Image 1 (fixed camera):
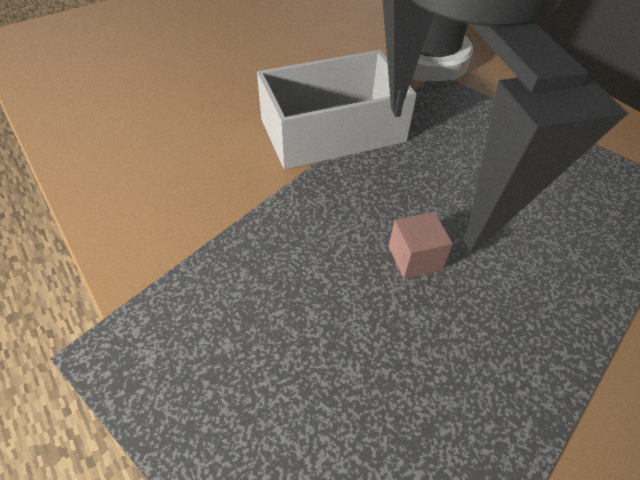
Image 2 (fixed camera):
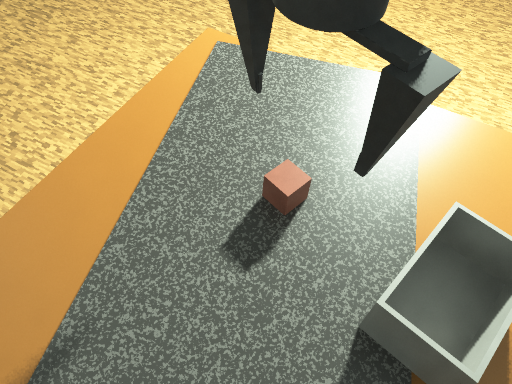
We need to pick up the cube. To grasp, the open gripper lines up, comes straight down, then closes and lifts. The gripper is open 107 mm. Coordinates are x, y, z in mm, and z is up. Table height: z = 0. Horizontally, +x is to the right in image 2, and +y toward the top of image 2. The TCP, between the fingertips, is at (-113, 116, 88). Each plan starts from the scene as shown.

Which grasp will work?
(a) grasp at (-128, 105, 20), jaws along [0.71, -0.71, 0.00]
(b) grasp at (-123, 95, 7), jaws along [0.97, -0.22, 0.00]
(a)
